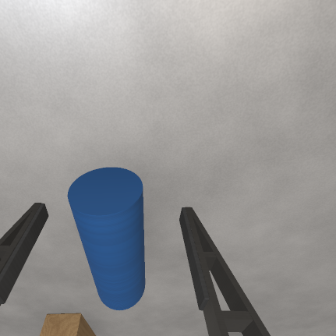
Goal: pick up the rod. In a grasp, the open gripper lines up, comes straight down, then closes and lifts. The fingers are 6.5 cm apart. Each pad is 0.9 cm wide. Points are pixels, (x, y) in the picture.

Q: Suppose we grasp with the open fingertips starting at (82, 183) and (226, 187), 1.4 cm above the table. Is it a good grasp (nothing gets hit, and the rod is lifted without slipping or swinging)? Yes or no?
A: No
